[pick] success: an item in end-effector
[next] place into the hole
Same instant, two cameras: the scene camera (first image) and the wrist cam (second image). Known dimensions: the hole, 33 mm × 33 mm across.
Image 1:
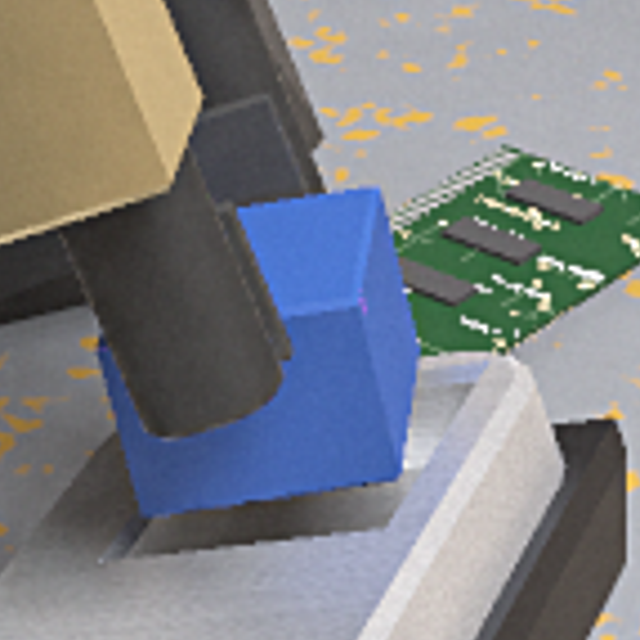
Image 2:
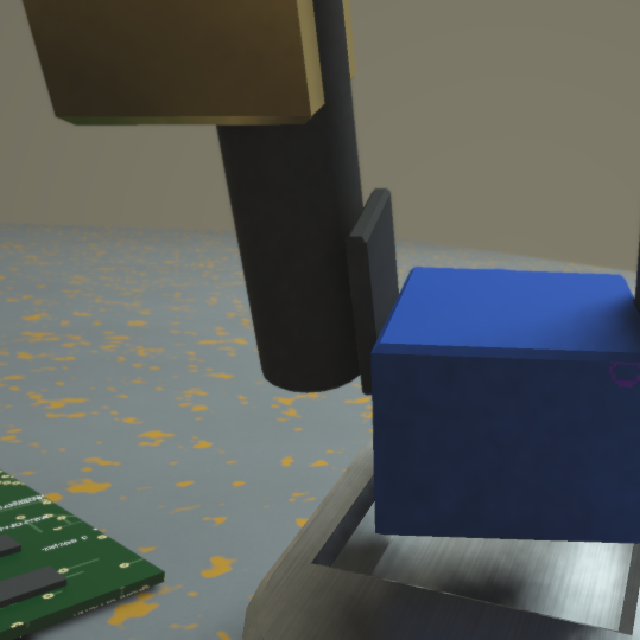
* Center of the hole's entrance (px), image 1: [296, 460]
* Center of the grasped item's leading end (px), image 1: [286, 437]
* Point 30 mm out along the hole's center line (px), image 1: [206, 224]
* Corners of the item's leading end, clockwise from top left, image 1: [184, 396], [414, 360], [396, 481], [151, 517]
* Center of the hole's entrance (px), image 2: [508, 490]
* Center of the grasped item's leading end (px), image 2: [511, 471]
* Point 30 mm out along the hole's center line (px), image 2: [509, 275]
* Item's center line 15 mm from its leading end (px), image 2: [515, 361]
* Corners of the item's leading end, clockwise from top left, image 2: [415, 416], [606, 423], [637, 543], [383, 534]
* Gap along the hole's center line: 3 mm
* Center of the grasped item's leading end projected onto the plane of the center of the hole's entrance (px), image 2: [510, 491]
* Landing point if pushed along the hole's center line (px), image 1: [295, 461]
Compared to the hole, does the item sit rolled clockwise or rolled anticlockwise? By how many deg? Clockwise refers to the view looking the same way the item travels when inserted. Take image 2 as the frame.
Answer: 15° anticlockwise
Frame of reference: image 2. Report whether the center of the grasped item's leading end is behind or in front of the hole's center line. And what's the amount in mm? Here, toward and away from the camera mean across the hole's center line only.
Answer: 0 mm
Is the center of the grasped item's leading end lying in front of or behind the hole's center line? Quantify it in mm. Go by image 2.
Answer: 0 mm
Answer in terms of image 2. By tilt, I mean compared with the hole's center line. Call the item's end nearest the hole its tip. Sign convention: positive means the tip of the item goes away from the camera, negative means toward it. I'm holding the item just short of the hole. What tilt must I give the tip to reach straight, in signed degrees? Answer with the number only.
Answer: 7
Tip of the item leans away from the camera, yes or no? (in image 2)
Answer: No
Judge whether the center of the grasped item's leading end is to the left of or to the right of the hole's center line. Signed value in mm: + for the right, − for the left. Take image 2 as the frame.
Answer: 0
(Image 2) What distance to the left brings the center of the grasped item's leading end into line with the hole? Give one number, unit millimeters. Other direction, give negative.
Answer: 0
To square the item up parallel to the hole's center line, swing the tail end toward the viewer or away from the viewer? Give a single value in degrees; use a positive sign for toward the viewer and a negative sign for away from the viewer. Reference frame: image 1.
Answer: -4
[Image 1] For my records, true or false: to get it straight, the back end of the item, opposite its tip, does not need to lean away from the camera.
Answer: False
